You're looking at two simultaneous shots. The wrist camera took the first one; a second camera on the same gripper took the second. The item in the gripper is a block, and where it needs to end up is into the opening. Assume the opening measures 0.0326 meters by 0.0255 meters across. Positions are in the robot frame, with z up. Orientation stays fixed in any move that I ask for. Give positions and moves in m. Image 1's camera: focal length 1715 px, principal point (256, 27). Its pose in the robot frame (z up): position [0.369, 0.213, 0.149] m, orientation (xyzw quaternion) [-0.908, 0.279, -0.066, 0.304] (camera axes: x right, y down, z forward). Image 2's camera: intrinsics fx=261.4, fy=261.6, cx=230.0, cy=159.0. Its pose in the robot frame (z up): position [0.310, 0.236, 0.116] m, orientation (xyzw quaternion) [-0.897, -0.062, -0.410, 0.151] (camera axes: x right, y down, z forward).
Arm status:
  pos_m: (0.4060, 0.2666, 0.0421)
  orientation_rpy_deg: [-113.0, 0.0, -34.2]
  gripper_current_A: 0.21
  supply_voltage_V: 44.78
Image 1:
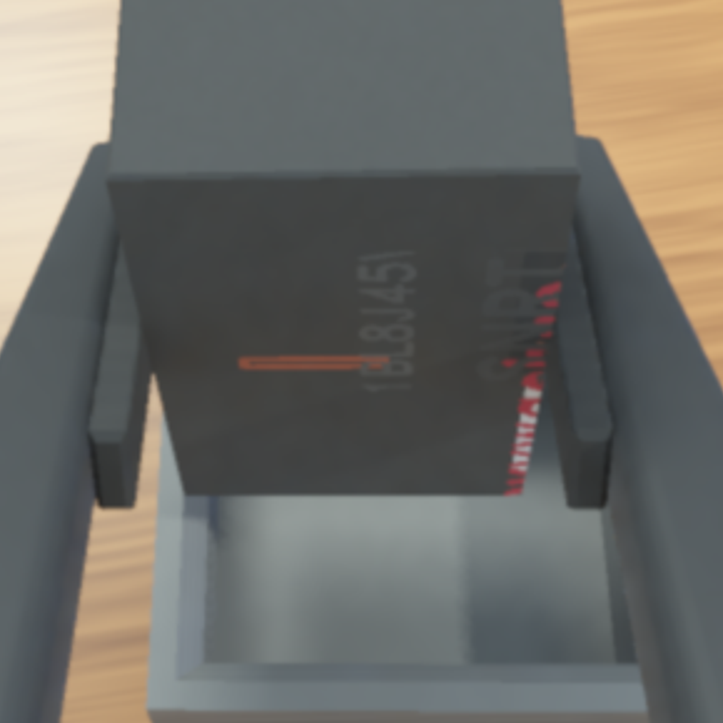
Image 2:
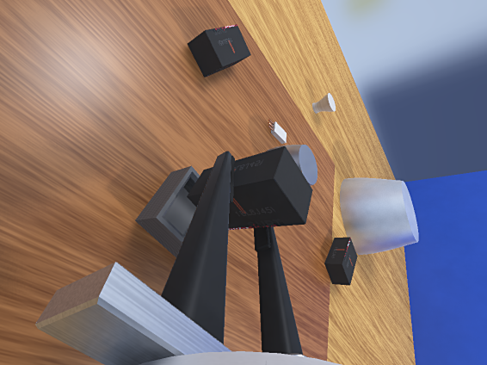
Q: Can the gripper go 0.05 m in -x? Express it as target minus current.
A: (-0.0500, 0.0000, 0.0000)

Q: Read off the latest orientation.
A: [-113.0, 0.0, -34.2]
